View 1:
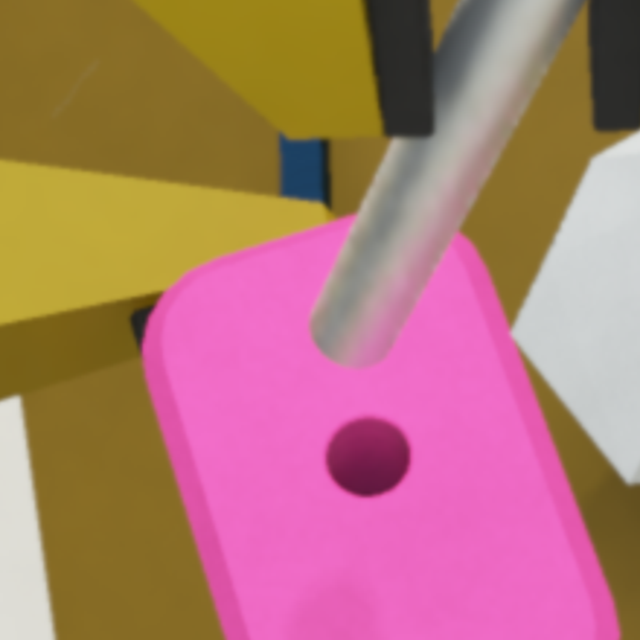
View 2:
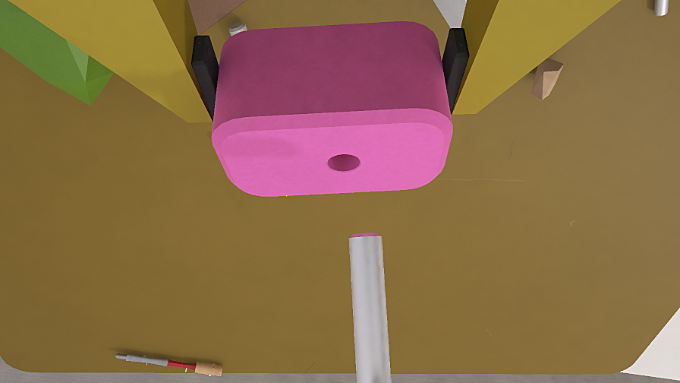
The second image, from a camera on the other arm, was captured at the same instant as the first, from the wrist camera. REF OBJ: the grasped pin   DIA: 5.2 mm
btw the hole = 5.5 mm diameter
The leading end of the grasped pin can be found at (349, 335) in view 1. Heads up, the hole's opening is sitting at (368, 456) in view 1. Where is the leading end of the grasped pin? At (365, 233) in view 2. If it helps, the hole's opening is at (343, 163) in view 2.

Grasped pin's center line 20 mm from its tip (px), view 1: (448, 142)
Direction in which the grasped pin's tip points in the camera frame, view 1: [-0.34, 0.45, 0.83]
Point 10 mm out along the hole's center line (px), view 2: (346, 216)
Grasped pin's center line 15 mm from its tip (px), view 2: (370, 331)
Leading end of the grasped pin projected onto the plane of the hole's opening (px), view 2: (360, 165)
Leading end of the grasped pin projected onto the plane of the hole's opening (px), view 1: (367, 413)
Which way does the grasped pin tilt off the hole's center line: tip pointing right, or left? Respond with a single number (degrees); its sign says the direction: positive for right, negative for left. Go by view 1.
-21
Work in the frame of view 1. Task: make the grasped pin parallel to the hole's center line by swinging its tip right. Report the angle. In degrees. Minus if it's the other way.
21
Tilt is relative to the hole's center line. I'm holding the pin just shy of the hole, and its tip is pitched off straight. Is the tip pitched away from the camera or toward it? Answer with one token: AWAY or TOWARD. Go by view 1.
TOWARD
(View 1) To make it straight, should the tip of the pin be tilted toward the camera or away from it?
The tip should be tilted 2° away from the camera.
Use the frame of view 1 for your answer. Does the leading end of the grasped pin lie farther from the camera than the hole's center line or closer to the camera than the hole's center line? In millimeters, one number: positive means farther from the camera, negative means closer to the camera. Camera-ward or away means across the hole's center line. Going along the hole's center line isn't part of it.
3.0
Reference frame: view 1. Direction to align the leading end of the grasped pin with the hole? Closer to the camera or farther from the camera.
Closer
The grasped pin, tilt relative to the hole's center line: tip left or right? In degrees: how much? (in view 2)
0°
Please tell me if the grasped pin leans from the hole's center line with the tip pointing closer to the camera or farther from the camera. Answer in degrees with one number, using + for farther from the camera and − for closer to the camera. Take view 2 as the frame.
-21
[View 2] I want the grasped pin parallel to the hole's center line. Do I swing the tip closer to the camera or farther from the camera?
Farther
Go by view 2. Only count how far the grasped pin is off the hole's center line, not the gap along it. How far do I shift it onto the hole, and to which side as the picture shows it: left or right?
2.9 mm to the left
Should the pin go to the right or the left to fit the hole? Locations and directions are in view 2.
It should go to the left.
